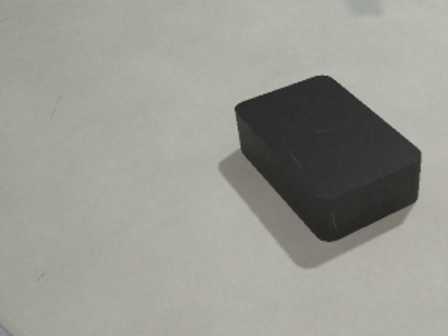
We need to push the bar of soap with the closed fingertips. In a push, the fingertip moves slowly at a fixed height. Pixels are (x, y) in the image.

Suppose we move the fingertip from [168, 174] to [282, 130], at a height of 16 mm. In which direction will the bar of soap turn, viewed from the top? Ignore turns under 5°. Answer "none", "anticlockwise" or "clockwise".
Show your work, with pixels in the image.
In the image, it goes mostly right.
The center of mass is at [325, 151]. Projected to the push's height, it's at [325, 143].
The push's line passes above the center of mass.
Pushing right, above the center of mass, turns it clockwise.
Answer: clockwise
